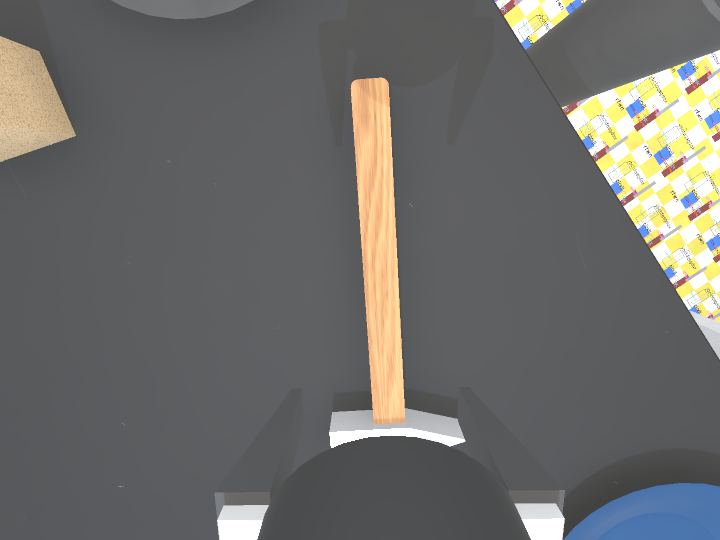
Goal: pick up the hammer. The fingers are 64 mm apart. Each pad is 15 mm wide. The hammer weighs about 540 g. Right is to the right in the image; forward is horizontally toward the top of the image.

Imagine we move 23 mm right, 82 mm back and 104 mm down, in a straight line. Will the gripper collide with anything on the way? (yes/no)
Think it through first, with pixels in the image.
Path of the gripper's tip: [380, 403] to [405, 428]
Height above the table: 146 mm to 42 mm
Nothing is in the way.
Answer: no
